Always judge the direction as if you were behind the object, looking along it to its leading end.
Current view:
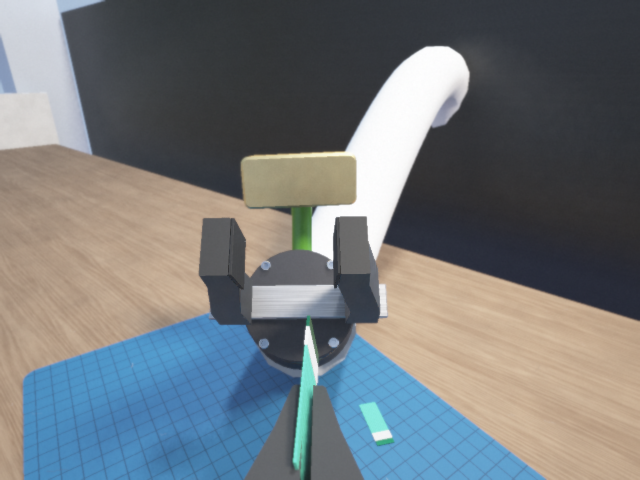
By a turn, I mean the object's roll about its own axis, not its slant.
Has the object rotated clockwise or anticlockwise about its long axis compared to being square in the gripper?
Anticlockwise
